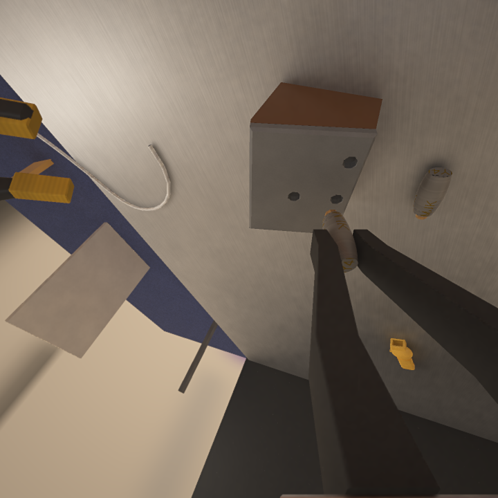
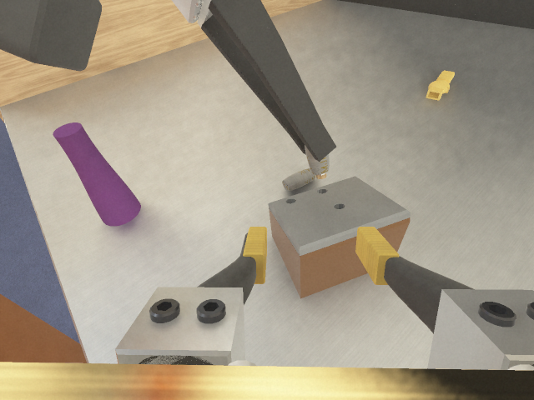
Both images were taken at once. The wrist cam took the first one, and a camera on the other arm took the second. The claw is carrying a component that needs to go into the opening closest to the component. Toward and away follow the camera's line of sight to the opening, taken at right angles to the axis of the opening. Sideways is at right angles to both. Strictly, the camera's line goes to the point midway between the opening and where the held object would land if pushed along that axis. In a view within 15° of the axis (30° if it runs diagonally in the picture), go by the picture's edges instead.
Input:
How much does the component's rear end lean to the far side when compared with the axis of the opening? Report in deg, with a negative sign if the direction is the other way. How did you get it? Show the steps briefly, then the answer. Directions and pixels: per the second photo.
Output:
If it were straight, the component would be seen about 64° from end-on
It's seen about 68° from end-on
Its rear end leans 68 - 64 = 4° to the far side, so its tip points to the near side
Final answer: 4

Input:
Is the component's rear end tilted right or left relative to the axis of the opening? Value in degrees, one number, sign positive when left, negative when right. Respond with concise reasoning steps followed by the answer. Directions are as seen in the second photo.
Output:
Tip at [321, 177]
10 mm back along its center line: [319, 166]
If it were straight, that would be at [320, 166]
The difference has a component of 0.9 px left
At about 1.21 px/mm, that's 0.9 / 1.21 = 0.7 mm
Its rear end leans asin(0.7 / 10) = 4° that way, so its tip points right
Final answer: 4

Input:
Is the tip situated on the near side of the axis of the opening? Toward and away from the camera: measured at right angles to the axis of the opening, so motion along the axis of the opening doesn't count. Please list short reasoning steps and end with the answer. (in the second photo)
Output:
The second photo: tip at [321, 177], opening at [322, 191]
The first photo: tip at [330, 213], opening at [336, 199]
Let g be the gap along the axis, d the offset away from the second photo's camera, and s the offset to the right in the second photo
s ≈ 0.6 mm
In the second photo it looks 11.6 mm out along the axis: 0.87 g + 0.49 d = 11.6
In the first photo it looks -5.0 mm across the axis (right is positive): 0.7 d - 0.71 s = -5.0
Solving: g = 17.0 mm, d = -6.5 mm
Final answer: Yes
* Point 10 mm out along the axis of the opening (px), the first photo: [338, 209]
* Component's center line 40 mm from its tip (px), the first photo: [344, 261]
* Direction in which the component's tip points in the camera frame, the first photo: [0.00, -0.78, 0.63]
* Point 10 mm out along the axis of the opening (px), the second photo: [321, 181]
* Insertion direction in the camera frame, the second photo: [0.17, 0.86, 0.49]
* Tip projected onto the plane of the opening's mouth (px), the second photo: [323, 194]
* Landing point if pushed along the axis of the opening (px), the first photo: [328, 196]
